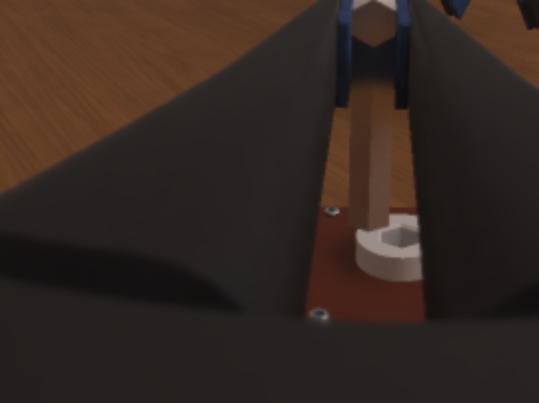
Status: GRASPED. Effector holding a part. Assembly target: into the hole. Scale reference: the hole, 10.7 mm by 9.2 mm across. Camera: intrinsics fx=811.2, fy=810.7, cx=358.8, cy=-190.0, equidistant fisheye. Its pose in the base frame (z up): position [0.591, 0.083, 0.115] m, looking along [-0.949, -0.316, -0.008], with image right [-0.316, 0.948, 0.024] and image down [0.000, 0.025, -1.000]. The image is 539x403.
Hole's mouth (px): [401, 235]
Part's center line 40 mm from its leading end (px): [373, 48]
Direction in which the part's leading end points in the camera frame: [-0.02, 1.00, 0.00]
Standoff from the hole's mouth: 13.0 mm
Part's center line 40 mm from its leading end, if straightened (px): [373, 48]
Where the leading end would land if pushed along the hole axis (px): [366, 271]

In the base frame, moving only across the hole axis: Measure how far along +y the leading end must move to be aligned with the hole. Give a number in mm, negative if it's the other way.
2.5

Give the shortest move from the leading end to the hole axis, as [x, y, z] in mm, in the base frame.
[-18.5, 2.5, 0.0]

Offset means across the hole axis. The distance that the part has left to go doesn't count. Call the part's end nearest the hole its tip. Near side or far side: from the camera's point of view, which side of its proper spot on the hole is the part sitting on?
Near side

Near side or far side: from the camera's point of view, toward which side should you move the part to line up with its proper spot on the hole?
Far side

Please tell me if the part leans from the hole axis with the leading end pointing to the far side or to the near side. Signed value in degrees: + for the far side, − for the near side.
0

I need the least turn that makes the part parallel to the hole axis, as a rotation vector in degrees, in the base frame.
[0, 0, 0]

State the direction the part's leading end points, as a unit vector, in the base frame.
[0.00, 0.01, -1.00]
